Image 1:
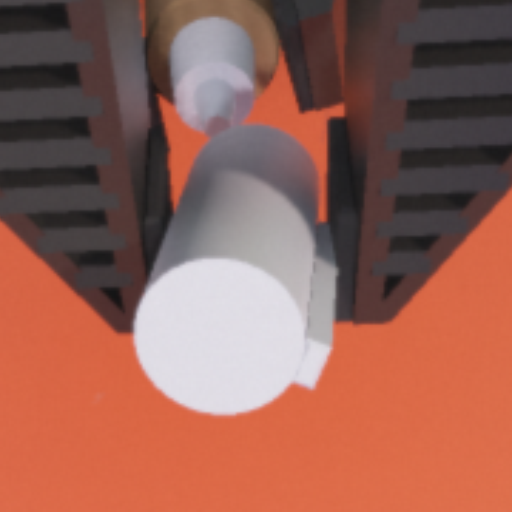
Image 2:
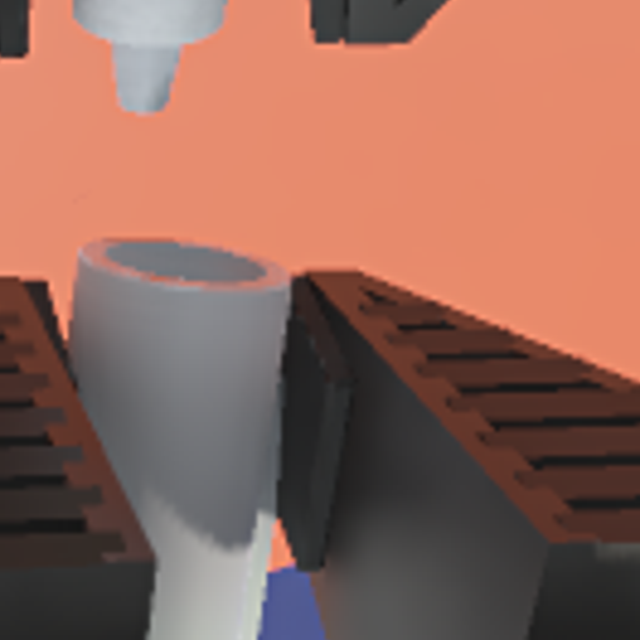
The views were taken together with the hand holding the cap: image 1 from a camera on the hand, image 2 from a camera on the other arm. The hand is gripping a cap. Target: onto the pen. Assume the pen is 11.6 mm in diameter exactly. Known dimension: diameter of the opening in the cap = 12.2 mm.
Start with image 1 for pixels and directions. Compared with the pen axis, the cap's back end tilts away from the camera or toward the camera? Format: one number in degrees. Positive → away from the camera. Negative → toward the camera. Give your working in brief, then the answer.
If it were straight, the cap would be seen about 36° from end-on
It's seen about 20° from end-on
Its back end leans 36 - 20 = 16° toward the camera, so its leading end points away from the camera
Answer: -16
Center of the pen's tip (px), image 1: (216, 127)
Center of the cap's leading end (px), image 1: (253, 189)
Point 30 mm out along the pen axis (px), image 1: (227, 281)
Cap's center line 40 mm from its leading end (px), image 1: (219, 336)
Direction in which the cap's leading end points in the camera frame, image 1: [0.13, -0.55, 0.82]
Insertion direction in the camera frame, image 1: [-0.02, -0.77, 0.64]
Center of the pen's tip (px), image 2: (142, 102)
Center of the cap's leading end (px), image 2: (185, 261)
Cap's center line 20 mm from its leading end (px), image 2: (150, 515)
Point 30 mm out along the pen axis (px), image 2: (121, 450)
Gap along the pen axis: 13.3 mm
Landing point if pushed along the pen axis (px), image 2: (197, 99)
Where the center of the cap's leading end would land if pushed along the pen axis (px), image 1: (247, 126)

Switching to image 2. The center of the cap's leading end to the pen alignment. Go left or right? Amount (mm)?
Left, 3.8 mm
